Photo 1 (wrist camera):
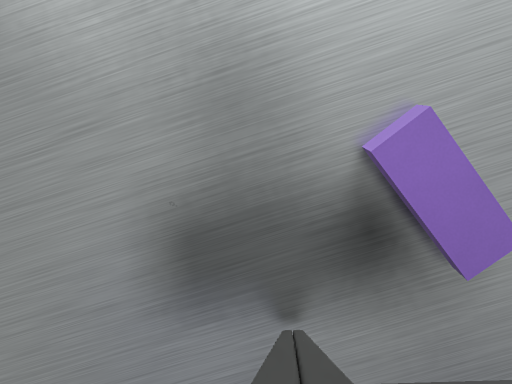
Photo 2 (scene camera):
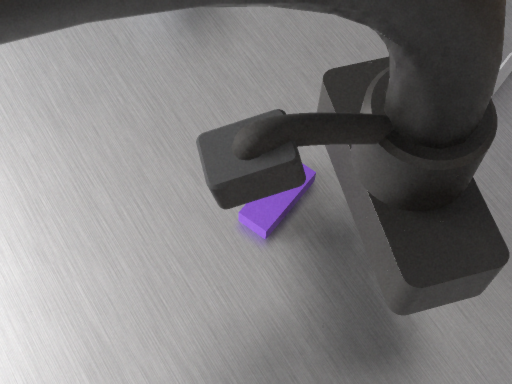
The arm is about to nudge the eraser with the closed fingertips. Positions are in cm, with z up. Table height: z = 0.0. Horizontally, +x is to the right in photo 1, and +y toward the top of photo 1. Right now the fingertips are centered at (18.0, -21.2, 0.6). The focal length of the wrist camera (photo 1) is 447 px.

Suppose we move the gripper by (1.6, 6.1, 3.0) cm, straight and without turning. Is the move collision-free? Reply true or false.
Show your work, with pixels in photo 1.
Path of the gripper's tip: (292, 334) to (365, 185)
Height above the table: 0.6 cm to 3.5 cm
Nothing is in the way.
Answer: true
